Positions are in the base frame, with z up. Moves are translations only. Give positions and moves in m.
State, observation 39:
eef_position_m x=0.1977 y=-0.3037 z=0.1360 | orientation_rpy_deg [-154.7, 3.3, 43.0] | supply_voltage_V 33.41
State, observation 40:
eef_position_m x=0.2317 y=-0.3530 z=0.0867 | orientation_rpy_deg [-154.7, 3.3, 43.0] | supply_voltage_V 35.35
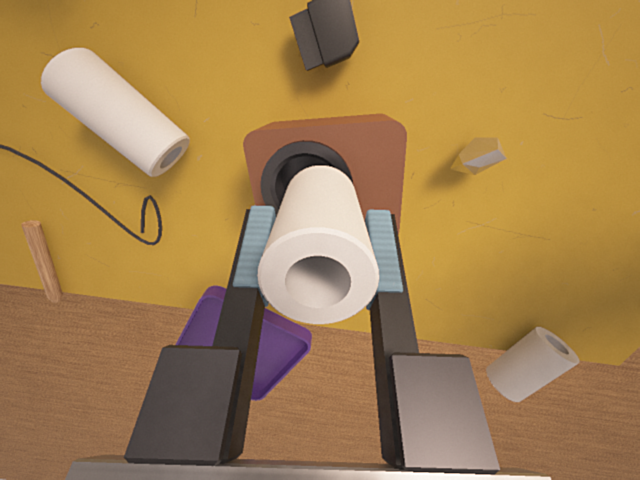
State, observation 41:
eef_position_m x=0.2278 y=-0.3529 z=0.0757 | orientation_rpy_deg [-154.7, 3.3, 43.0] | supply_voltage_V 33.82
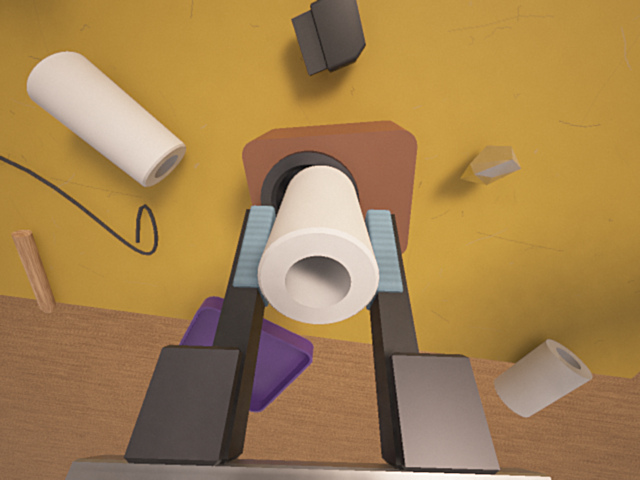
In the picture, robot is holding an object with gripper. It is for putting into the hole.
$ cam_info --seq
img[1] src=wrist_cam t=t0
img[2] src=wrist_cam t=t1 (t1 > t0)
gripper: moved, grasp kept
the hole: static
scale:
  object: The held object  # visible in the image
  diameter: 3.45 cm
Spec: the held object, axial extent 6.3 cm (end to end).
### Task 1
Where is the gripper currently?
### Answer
x=0.2278 y=-0.3529 z=0.0757
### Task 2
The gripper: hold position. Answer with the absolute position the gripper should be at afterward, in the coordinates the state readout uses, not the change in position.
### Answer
x=0.2278 y=-0.3529 z=0.0757
